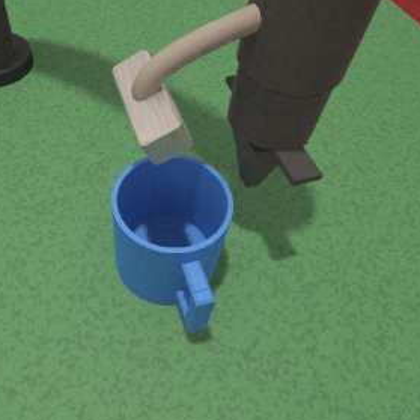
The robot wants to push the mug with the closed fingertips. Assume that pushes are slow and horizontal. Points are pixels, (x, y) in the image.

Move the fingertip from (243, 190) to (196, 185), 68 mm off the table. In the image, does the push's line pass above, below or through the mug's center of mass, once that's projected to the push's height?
Above it

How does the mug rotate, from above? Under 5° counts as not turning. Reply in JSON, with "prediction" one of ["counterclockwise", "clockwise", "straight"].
{"prediction": "counterclockwise"}
